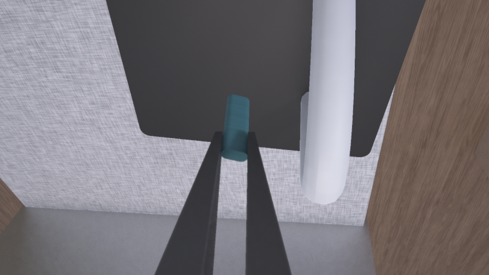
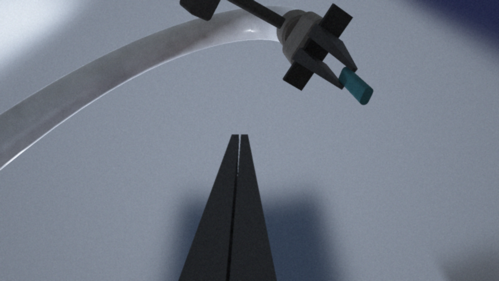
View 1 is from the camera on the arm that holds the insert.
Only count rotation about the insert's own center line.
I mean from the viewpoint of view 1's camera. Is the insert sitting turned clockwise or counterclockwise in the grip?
Clockwise

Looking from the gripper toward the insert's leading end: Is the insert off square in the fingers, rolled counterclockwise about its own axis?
No

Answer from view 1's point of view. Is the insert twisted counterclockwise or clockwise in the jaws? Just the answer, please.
Clockwise

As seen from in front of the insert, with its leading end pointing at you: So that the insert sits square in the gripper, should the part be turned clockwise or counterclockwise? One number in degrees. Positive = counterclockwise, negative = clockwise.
-15
